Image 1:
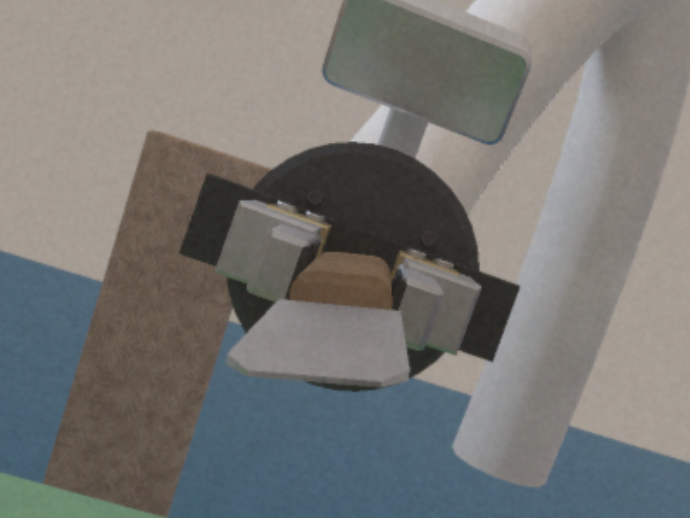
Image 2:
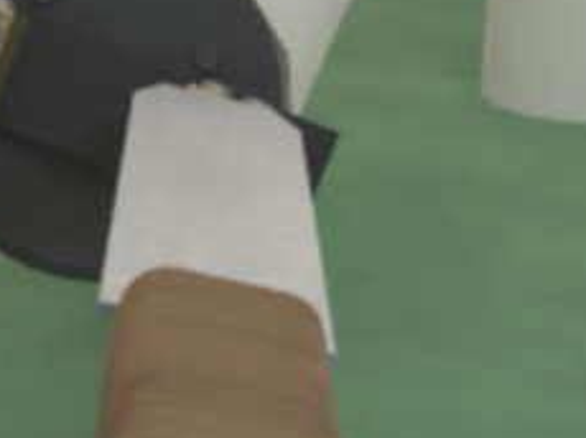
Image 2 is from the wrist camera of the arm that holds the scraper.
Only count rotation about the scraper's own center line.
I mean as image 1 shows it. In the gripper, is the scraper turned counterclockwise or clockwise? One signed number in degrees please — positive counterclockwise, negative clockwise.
14
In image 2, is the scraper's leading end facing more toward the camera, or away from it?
Away
